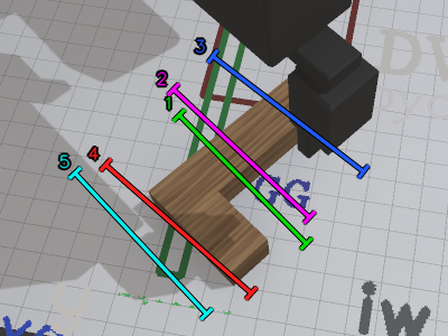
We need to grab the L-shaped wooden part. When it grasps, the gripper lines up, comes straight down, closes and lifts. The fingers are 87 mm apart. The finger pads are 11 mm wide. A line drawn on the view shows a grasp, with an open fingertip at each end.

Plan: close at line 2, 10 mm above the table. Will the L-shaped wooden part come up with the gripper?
Yes.
